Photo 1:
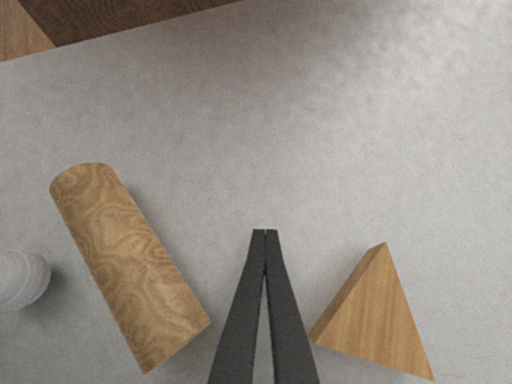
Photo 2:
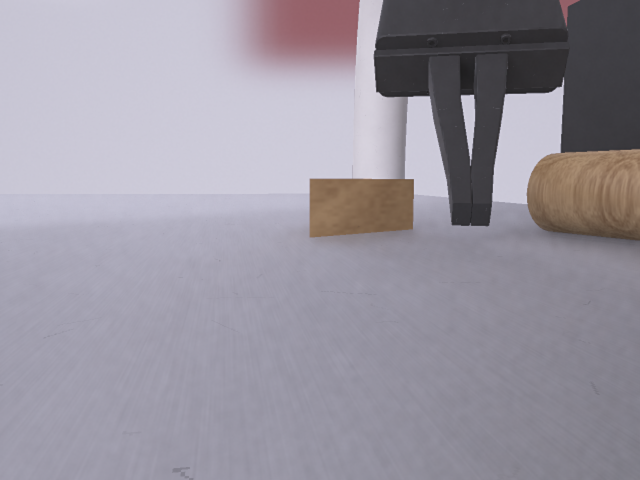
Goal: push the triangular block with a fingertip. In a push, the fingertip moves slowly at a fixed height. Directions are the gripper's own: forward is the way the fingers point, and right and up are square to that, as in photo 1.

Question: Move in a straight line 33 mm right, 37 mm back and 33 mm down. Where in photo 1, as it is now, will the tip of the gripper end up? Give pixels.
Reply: [329, 338]

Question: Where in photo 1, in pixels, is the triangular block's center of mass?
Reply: [368, 315]

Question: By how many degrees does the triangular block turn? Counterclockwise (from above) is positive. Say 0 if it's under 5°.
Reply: 39
